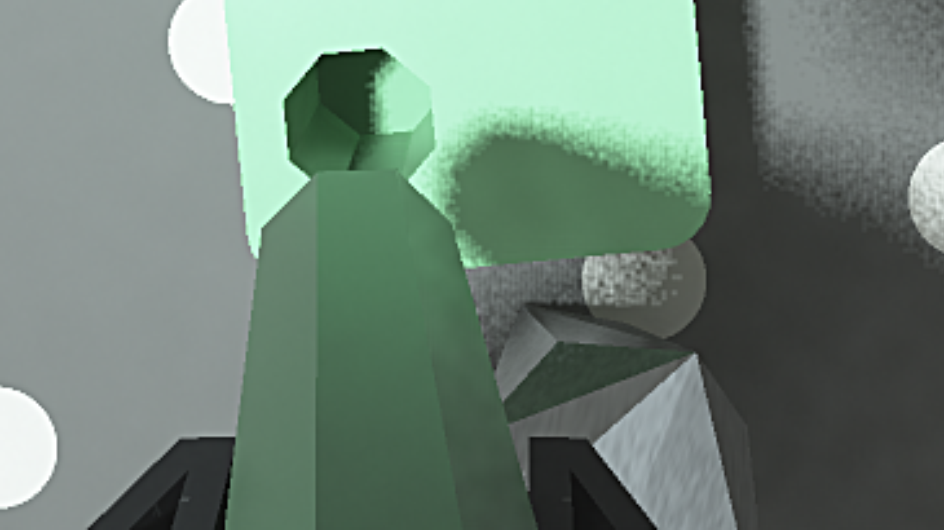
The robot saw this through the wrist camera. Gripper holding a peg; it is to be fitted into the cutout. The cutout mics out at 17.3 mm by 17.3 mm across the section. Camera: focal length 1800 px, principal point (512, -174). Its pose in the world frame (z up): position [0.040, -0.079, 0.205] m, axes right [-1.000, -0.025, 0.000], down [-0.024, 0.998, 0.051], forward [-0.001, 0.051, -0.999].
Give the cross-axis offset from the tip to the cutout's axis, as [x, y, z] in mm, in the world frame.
[4.1, -1.7, 0.0]

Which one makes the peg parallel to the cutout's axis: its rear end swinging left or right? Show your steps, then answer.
Tip at (357, 264)
50 mm back along its center line: (373, 490)
If it were straight, that would be at (287, 502)
The difference has a component of 85.9 px right
At about 16.16 px/mm, that's 85.9 / 16.16 = 5.3 mm
Its rear end leans asin(5.3 / 50) = 6° that way, so its tip points left
Answer: left

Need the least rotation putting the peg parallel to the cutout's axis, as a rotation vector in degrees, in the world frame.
[-1, 6, 0]

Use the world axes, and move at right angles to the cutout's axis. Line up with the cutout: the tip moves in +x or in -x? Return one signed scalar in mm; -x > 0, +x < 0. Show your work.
Move right ≈ -4.0 mm, along [-1.00, -0.02, 0.00]
Move down in the image ≈ -1.8 mm, along [-0.02, 1.00, 0.00]
x: -4.0 × -1.0 + -1.8 × -0.02 = 4.0 mm
Answer: -4.0

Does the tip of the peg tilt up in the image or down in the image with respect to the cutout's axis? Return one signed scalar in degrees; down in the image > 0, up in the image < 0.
1

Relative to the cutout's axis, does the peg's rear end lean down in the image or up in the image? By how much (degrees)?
1° up

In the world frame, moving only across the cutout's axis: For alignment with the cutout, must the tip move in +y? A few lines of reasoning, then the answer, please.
Move right ≈ -4.0 mm, along [-1.00, -0.02, 0.00]
Move down in the image ≈ -1.8 mm, along [-0.02, 1.00, 0.00]
y: -4.0 × -0.02 + -1.8 × 1.0 = -1.7 mm
Answer: no

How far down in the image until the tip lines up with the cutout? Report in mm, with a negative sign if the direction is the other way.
-1.8

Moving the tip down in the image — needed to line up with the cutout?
no

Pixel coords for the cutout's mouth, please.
(359, 123)

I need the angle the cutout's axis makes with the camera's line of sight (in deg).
13

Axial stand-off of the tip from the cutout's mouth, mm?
Can't tell exactly when looking along the axis: probably 36 to 59 mm. A side view would help.

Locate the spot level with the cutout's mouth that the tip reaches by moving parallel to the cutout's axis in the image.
(393, 139)

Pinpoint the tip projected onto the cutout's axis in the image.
(312, 244)
